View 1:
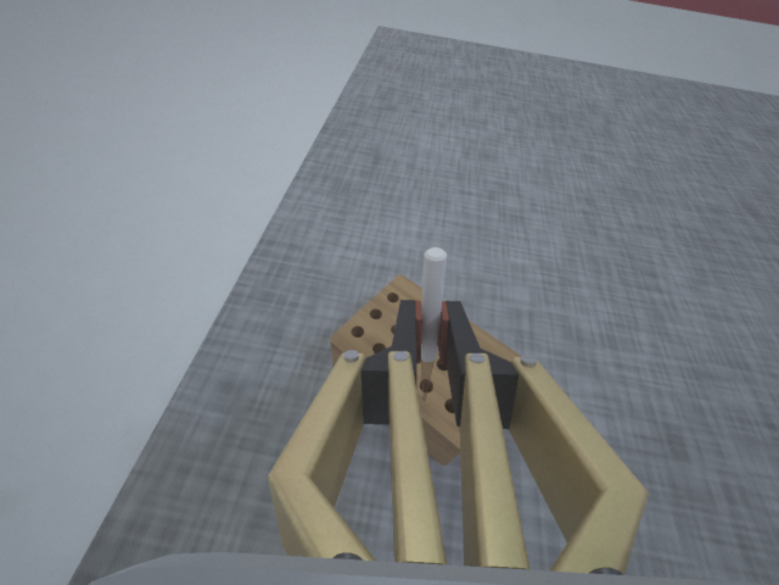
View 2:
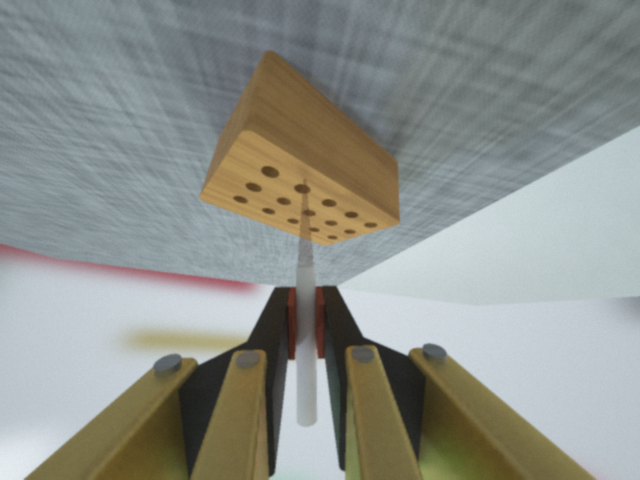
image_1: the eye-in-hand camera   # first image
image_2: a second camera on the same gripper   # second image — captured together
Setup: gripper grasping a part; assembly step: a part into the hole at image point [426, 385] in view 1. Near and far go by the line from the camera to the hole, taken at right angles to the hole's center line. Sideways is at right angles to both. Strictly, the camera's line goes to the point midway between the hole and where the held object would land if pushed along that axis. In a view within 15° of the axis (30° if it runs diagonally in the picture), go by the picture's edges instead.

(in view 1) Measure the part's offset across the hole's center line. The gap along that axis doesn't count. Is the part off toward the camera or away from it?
toward
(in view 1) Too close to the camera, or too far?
Too close.
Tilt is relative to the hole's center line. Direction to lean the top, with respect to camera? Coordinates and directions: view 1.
Toward the camera.
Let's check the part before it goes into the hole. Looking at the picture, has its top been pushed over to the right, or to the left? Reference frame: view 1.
Left
